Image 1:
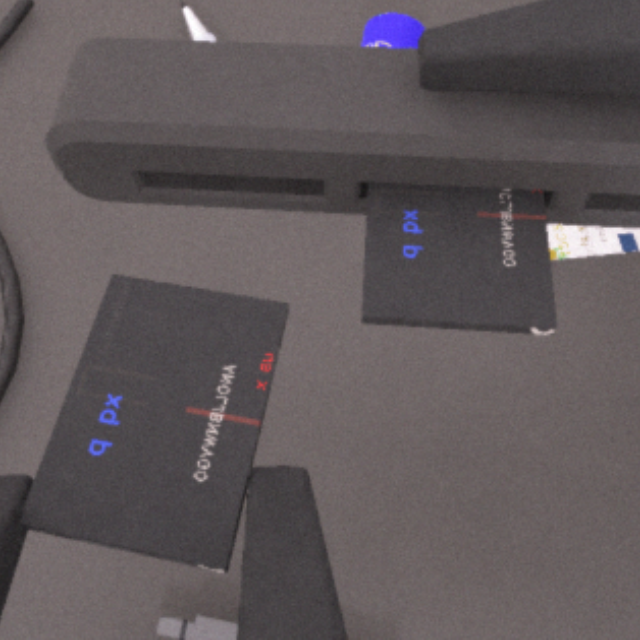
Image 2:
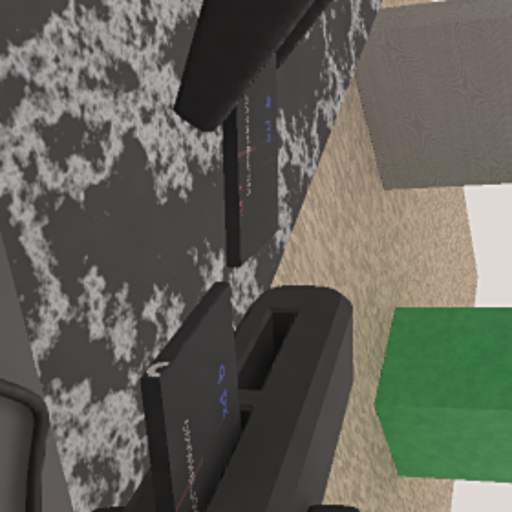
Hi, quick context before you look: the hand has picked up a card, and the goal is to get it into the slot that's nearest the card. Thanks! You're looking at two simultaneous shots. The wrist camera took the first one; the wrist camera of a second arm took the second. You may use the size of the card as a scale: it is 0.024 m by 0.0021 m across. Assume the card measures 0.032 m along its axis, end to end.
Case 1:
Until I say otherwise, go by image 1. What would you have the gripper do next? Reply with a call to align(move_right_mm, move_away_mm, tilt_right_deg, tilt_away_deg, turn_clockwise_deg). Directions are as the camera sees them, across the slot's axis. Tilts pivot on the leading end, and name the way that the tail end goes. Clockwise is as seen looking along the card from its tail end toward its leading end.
align(1.8, -1.8, 7, -1, 0)
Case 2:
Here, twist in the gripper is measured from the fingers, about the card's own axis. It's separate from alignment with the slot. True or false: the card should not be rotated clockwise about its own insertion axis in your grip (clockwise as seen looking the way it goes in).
False
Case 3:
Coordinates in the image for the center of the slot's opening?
[230, 186]
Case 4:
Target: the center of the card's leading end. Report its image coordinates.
[200, 291]
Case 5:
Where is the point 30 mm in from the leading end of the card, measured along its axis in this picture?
[126, 530]
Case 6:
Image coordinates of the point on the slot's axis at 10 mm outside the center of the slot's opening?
[220, 248]
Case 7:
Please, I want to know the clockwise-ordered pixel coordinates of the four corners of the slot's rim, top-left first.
[136, 173], [323, 182], [324, 199], [142, 190]
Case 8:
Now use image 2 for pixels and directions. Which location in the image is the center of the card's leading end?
[255, 247]
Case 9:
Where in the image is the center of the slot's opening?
[266, 344]
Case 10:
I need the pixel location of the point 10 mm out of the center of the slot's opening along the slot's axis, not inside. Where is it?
[263, 287]
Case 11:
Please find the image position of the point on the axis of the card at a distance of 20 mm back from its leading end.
[252, 118]
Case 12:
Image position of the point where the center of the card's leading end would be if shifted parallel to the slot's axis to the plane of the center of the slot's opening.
[260, 337]
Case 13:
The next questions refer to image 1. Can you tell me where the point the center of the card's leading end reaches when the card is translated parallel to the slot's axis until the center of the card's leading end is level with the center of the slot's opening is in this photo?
[217, 191]
